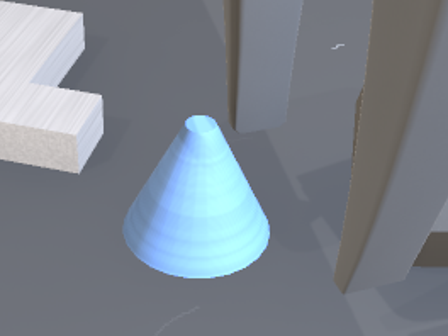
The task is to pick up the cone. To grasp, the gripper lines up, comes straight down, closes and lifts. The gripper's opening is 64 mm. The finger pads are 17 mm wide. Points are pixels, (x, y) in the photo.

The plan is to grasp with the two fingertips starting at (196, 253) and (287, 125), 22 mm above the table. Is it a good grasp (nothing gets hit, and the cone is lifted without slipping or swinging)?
No.
